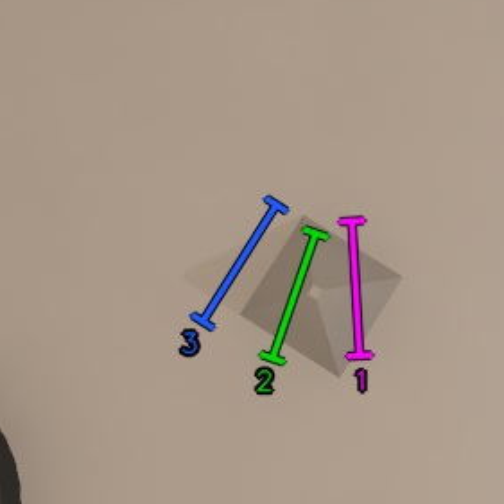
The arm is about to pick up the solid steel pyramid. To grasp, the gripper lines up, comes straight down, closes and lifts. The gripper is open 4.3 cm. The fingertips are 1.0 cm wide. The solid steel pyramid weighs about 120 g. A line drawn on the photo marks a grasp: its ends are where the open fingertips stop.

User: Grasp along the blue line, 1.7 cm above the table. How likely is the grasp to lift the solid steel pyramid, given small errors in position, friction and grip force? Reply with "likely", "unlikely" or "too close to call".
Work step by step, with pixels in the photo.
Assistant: Open fingertips: [202, 321] and [276, 204]
Way in: clear.
Between the pads: nothing. They close 1.3 cm to the side of it.
Answer: unlikely
